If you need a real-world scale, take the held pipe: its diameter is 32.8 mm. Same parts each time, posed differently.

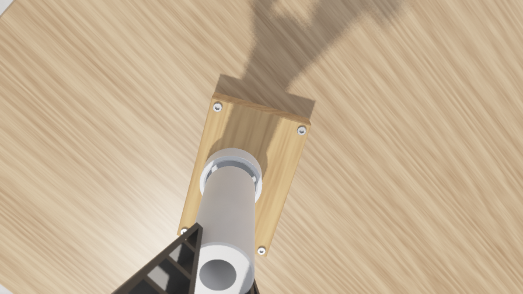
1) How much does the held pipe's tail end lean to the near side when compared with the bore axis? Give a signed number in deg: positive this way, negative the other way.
0
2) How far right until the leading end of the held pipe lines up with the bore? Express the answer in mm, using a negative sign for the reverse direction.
0.0
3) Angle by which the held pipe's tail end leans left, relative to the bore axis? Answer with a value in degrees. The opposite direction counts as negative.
0
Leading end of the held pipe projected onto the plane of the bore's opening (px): (230, 185)

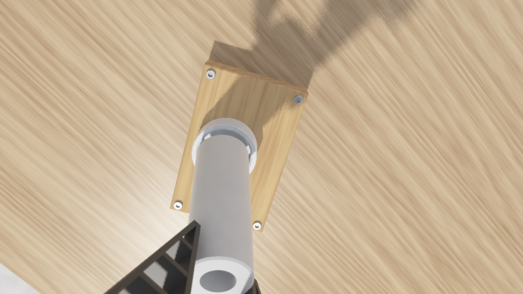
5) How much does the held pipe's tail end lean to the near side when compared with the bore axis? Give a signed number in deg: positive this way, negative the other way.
-15
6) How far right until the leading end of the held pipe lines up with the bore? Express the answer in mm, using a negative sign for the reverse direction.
1.0
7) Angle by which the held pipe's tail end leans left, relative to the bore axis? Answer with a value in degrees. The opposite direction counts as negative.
-8
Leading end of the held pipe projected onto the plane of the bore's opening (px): (223, 151)

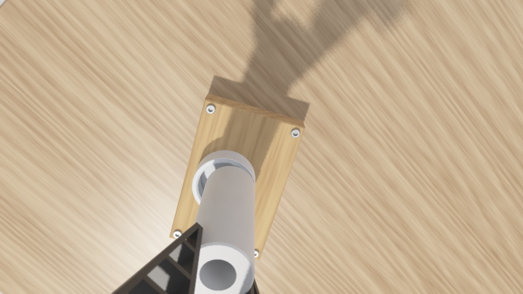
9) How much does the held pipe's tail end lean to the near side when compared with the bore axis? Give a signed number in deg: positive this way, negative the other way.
0
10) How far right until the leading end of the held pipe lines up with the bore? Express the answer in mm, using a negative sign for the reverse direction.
-4.4
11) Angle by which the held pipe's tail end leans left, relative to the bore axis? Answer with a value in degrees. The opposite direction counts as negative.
0
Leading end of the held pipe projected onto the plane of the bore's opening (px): (230, 186)

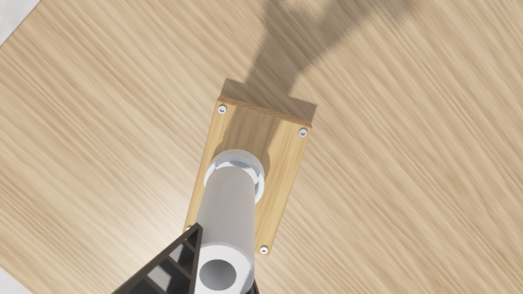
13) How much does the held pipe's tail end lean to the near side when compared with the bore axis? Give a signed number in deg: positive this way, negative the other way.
-1
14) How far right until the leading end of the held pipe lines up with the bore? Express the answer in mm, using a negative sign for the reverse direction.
1.8
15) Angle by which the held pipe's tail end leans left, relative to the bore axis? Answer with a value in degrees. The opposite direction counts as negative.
-2
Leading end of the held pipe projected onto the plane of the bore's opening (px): (232, 179)

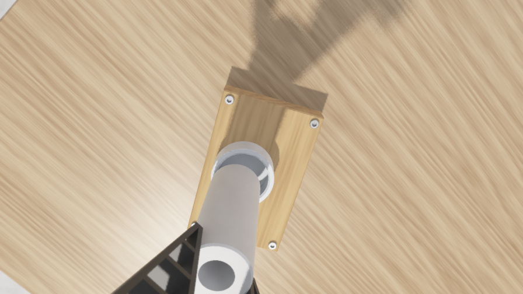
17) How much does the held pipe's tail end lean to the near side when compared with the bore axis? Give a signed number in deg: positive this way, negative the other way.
-1
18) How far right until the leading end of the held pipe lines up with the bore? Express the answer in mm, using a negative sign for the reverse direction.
4.0
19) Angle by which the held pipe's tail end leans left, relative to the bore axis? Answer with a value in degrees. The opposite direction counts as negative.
2
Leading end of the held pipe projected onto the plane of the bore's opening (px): (235, 184)

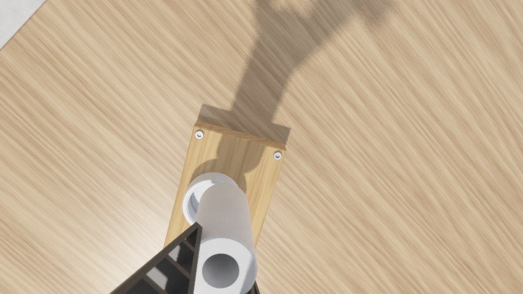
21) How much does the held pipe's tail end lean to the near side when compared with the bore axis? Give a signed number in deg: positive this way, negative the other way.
6
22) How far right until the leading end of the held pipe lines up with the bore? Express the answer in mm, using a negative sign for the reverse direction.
-8.0
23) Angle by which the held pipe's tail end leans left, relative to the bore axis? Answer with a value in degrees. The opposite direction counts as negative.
-1
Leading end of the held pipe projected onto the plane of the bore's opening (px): (225, 194)

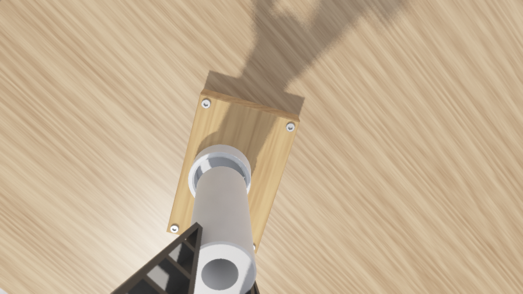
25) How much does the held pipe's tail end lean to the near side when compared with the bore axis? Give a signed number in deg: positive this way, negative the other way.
1
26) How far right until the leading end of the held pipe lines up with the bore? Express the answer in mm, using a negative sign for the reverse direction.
-2.4
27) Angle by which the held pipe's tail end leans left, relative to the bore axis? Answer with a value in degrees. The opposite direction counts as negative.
-4
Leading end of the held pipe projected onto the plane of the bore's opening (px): (222, 184)

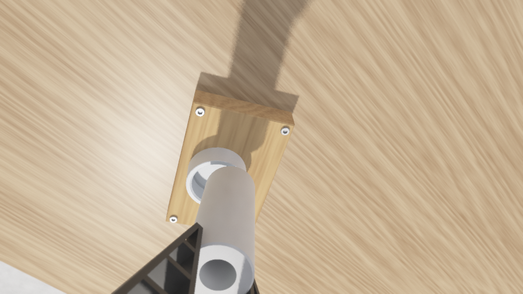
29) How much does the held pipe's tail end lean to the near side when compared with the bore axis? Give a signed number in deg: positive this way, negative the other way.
15
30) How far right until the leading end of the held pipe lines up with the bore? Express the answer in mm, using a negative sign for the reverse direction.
-9.3
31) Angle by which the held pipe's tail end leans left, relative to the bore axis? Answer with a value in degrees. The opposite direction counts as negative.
4
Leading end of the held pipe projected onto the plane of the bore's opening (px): (230, 176)
